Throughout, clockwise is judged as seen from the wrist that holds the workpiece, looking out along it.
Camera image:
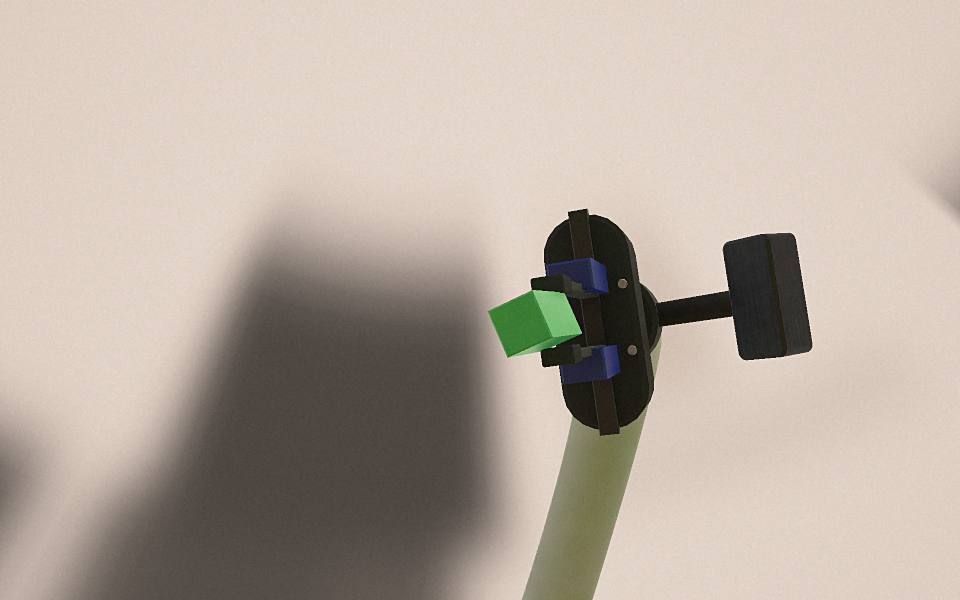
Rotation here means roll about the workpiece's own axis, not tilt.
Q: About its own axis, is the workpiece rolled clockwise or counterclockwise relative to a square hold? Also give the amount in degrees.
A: Clockwise, 16 degrees
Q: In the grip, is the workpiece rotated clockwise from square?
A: Yes
